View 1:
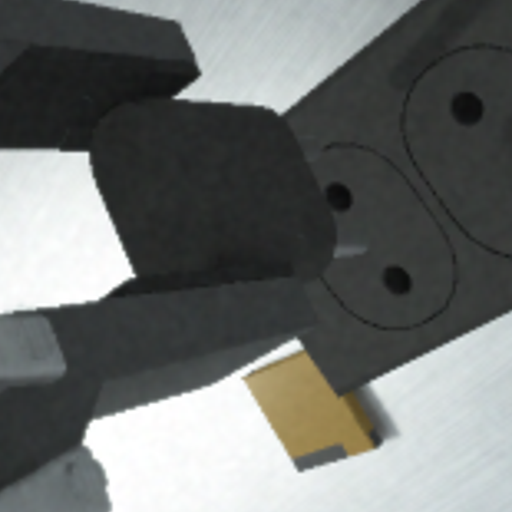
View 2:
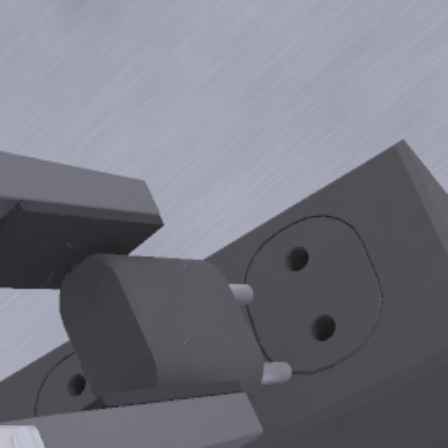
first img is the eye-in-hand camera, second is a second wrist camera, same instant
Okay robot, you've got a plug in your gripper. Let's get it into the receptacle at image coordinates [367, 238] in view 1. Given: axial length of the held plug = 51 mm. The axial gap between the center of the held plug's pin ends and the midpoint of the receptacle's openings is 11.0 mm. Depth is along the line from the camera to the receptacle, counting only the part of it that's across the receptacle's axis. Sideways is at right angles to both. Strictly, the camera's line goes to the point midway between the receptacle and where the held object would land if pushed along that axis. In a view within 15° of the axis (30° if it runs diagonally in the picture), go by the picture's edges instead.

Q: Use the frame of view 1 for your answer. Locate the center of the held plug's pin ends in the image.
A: (336, 194)

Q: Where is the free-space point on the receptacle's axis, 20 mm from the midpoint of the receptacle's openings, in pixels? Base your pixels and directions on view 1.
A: (309, 281)

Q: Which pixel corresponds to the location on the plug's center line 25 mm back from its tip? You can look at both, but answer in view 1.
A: (254, 196)

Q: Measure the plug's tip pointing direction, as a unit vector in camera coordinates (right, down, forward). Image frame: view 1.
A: [0.66, -0.04, 0.75]

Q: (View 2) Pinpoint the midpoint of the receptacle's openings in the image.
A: (309, 293)

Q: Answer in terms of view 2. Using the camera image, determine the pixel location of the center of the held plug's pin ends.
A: (264, 332)

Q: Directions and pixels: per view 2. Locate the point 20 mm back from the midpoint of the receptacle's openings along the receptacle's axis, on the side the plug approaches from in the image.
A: (266, 259)

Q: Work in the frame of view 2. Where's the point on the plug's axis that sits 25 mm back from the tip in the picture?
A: (195, 335)

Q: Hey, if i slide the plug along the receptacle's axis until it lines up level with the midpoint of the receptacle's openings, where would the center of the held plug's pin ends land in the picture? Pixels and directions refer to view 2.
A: (288, 348)

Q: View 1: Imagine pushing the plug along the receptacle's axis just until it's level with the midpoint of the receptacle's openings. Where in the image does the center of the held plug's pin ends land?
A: (368, 173)

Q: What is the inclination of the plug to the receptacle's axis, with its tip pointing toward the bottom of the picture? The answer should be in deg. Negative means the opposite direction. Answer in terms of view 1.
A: 16

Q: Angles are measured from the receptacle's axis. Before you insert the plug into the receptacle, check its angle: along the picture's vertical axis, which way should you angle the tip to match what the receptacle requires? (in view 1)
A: Up

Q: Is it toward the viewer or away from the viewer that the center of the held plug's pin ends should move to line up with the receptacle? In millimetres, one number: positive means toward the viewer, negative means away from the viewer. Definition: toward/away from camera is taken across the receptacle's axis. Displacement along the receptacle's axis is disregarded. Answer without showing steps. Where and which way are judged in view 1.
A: -9.0

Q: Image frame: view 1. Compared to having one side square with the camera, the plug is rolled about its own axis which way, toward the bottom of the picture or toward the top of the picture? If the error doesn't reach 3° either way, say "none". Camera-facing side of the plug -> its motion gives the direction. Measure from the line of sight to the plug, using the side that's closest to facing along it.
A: Up

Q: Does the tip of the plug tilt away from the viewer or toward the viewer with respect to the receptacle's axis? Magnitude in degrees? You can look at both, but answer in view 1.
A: 12° away

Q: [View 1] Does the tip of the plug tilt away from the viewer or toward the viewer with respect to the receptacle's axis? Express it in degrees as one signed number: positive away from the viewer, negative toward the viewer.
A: 12

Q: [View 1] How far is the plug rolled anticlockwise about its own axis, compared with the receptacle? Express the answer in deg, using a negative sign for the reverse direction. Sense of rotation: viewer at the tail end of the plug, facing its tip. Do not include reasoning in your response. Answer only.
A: 0
